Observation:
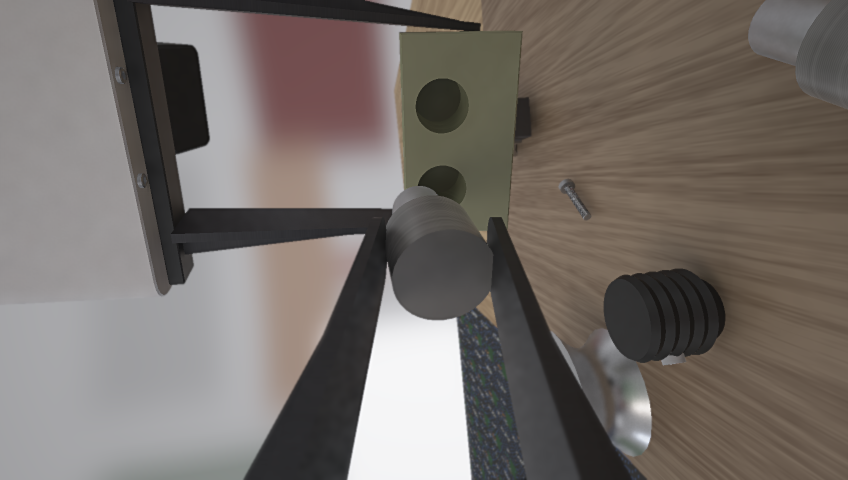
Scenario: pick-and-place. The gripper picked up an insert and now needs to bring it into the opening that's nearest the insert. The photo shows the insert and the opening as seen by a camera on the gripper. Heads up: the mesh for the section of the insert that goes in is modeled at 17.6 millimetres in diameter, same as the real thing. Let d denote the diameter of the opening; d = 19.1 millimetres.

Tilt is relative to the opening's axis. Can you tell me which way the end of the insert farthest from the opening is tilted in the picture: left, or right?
Right

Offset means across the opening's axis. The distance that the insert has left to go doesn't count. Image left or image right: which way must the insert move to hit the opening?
Image right

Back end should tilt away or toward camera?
toward
